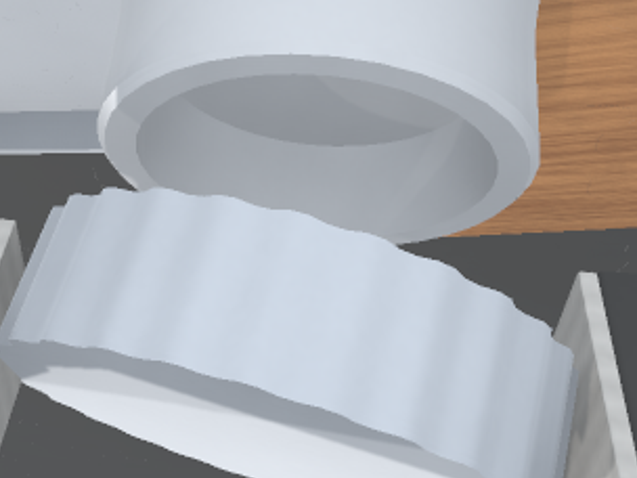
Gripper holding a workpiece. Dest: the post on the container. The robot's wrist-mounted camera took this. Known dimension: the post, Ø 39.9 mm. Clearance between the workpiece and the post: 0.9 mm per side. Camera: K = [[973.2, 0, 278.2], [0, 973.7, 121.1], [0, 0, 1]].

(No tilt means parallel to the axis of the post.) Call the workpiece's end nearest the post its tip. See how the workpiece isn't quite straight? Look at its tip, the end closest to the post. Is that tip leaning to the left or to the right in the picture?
Right
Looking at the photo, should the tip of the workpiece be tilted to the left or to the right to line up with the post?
To the left.
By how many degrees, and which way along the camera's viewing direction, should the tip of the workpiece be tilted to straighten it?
2° away from the camera
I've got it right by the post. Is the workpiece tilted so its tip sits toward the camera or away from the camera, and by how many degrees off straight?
Tip toward the camera, 2°
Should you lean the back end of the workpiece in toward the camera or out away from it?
toward
